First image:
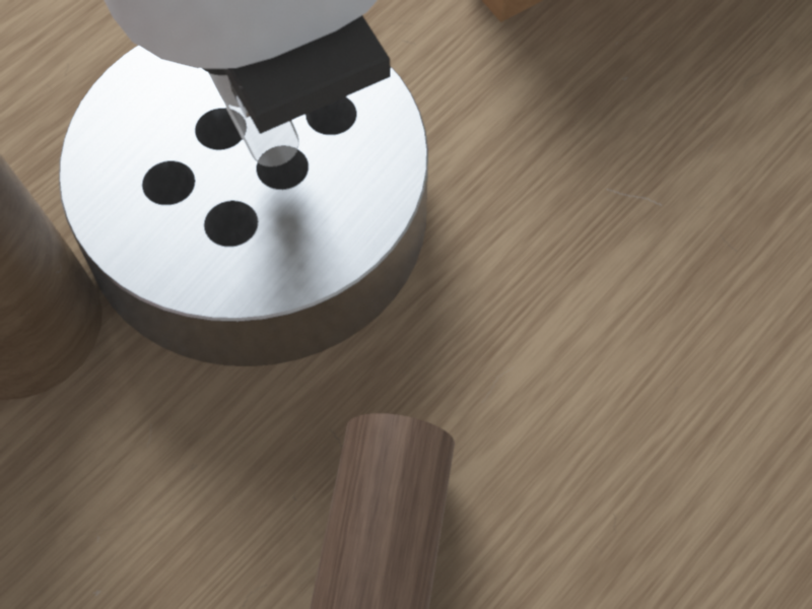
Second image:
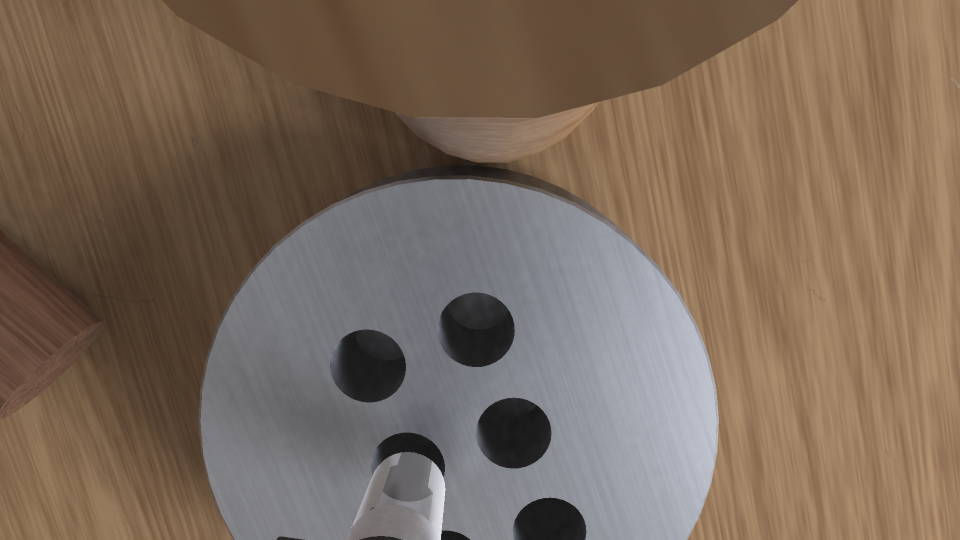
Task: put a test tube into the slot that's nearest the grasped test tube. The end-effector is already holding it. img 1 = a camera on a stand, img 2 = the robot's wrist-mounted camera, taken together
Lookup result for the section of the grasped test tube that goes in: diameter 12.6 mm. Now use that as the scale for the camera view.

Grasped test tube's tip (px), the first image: (275, 145)
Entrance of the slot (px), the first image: (282, 167)
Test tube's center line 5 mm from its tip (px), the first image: (270, 135)
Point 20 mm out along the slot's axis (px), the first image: (274, 120)
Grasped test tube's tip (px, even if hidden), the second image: (408, 487)
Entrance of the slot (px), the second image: (407, 467)
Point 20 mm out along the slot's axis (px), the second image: (393, 524)
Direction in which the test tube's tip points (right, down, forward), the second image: [-0.01, -0.04, 1.00]
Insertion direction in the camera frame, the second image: [0.02, -0.19, 0.98]
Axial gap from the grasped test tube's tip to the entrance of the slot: 8.7 mm
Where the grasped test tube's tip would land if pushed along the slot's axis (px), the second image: (413, 464)
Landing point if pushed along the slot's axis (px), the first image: (278, 165)

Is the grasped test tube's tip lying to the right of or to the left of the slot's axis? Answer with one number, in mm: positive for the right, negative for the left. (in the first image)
-0.9

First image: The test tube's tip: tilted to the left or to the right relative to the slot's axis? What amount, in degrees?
Right, 8.8°

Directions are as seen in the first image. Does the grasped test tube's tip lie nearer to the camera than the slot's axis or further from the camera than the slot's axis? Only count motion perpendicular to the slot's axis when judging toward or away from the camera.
Further

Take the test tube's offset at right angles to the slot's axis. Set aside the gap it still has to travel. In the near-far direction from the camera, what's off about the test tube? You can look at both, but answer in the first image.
It's too far from the camera.
